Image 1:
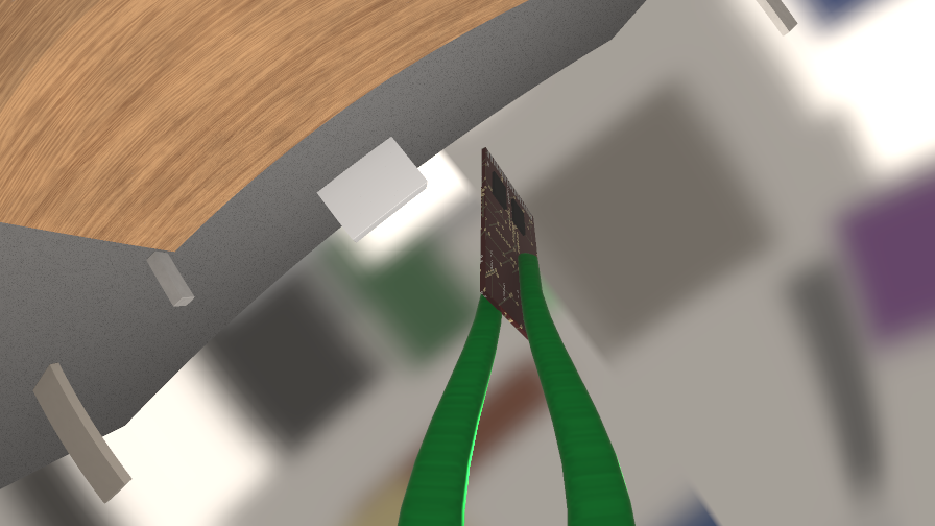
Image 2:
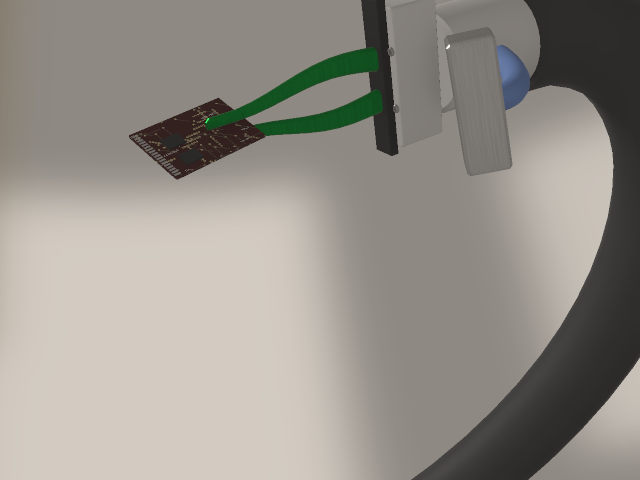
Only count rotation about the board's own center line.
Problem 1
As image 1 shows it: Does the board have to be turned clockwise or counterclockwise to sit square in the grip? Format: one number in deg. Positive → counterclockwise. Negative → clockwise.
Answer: -25
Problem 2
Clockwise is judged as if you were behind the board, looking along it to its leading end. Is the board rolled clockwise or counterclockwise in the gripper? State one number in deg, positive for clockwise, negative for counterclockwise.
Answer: -25
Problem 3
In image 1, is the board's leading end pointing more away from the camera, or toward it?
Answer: away
